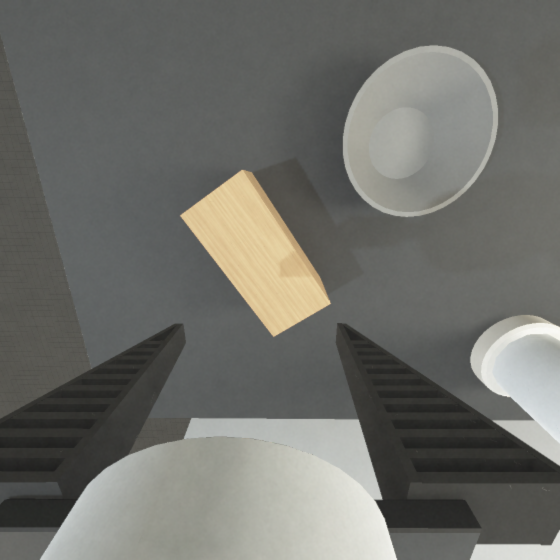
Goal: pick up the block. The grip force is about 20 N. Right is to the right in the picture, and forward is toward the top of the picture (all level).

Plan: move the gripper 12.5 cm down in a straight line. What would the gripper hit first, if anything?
The block
